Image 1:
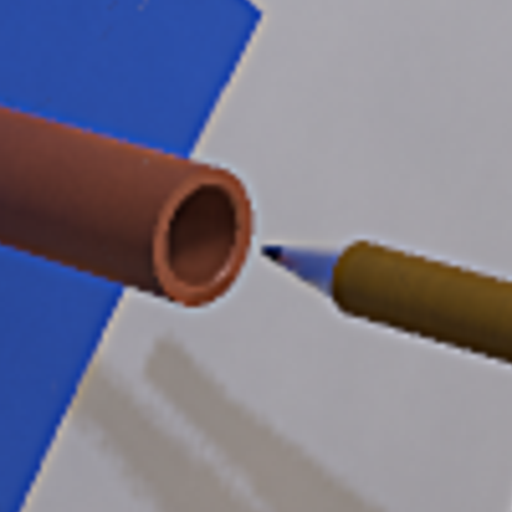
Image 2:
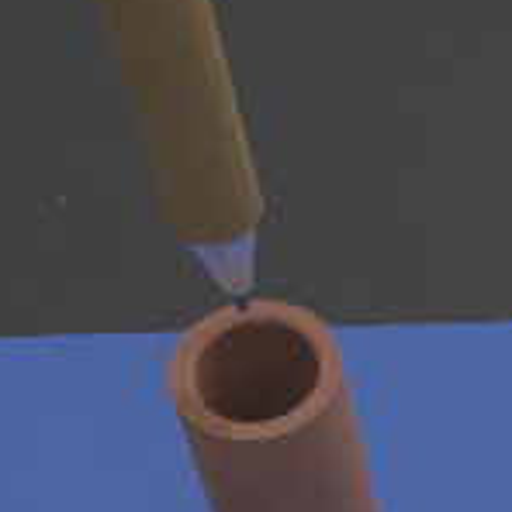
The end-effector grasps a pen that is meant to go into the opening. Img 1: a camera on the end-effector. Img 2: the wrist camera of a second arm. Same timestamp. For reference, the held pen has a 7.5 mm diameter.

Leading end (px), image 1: (263, 250)
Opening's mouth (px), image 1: (204, 237)
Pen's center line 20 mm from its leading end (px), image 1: (412, 294)
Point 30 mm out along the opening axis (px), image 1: (423, 302)
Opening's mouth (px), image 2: (255, 369)
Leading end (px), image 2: (244, 310)
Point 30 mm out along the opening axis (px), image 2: (185, 128)
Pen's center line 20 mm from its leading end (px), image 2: (196, 145)
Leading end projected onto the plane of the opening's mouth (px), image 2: (261, 370)
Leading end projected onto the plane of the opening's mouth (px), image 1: (207, 233)

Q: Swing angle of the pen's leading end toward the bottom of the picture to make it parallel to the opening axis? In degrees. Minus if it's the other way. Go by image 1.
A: 0.0

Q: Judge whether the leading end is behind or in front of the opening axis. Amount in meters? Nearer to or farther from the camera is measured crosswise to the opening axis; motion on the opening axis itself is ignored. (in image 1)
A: Behind, 0.0003 m

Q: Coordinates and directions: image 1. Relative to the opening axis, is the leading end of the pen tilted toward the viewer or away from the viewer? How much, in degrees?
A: 0.0°

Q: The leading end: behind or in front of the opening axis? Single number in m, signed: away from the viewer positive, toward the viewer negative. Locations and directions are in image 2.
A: -0.0003
